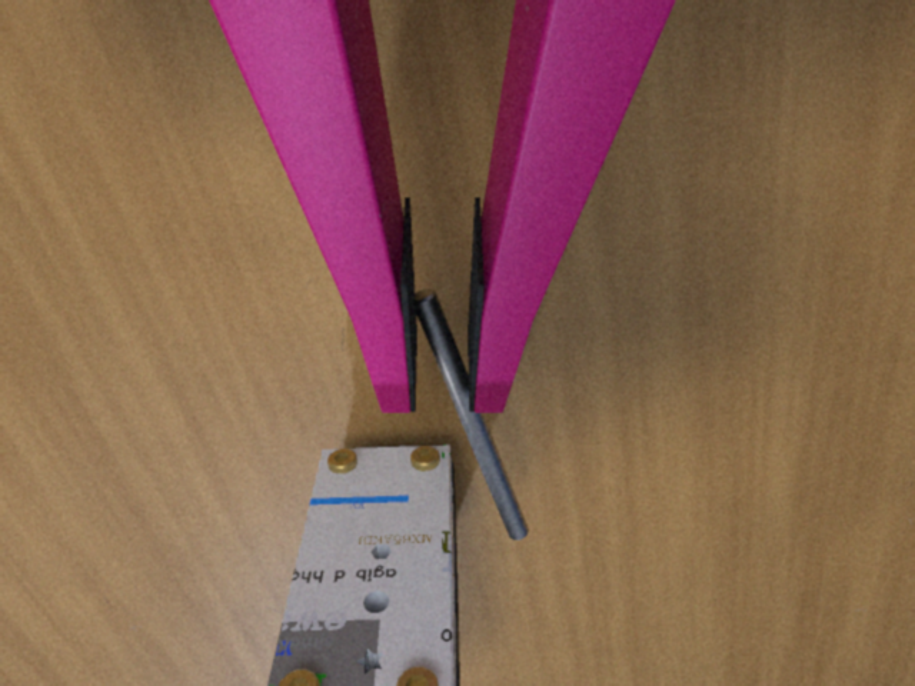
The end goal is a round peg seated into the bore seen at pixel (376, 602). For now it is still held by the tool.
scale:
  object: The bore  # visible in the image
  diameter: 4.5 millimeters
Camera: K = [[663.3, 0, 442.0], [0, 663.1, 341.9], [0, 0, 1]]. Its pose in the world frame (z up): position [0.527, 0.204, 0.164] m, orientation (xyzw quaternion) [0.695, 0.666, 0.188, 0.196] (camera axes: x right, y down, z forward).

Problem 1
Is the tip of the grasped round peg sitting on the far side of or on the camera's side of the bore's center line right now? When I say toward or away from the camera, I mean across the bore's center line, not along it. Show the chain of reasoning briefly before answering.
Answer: Tip at (518, 533), bore at (376, 602)
Gap along the axis ≈ 0.6 mm
Pushed straight in, it lands at (518, 535)
Its miss has a component of 58.7 px away from the camera
Scale that way ≈ 4.43 px/mm
Offset = 58.7 / 4.43 = 13.3 mm
Final answer: far side
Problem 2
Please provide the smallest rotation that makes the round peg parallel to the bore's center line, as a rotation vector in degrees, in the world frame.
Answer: [0, 1, -17]
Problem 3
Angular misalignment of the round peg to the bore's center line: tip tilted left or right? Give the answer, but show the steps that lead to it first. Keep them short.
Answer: Tip at (518, 533)
50 mm back along its center line: (430, 315)
If it were straight, that would be at (524, 302)
The difference has a component of 93.6 px left
At about 6.51 px/mm, that's 93.6 / 6.51 = 14.4 mm
Its rear end leans asin(14.4 / 50) = 17° that way, so its tip points right
Final answer: right
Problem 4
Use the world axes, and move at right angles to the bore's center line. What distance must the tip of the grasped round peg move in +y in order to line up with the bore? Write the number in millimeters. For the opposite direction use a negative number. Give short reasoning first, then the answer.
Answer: Move right ≈ -26.7 mm, along [0.00, 1.00, -0.03]
Move away from the camera ≈ -13.2 mm, along [0.00, -0.03, -1.00]
y: -26.7 × 1.0 + -13.2 × -0.03 = -26.3 mm
Final answer: -26.3
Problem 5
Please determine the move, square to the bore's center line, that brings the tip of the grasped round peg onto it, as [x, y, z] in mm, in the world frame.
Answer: [0.0, -26.2, 14.1]
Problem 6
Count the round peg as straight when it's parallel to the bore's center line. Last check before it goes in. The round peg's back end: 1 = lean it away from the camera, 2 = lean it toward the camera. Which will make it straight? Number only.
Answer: 2
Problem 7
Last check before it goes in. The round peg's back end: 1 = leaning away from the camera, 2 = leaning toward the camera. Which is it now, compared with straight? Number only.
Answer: 1
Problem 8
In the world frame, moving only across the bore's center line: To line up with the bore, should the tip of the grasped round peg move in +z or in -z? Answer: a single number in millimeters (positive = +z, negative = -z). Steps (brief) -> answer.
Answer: Move right ≈ -26.7 mm, along [0.00, 1.00, -0.03]
Move away from the camera ≈ -13.2 mm, along [0.00, -0.03, -1.00]
z: -26.7 × -0.03 + -13.2 × -1.0 = 14.0 mm
Final answer: +14.0
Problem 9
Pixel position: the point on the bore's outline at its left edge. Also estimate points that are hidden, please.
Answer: (363, 602)
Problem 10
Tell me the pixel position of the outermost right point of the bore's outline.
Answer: (389, 601)
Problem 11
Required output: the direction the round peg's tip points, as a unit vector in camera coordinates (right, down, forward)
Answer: [0.33, 0.81, 0.48]
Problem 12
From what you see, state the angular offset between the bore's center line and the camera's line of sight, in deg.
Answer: 38 degrees
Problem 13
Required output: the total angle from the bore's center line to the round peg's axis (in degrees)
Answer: 17 degrees
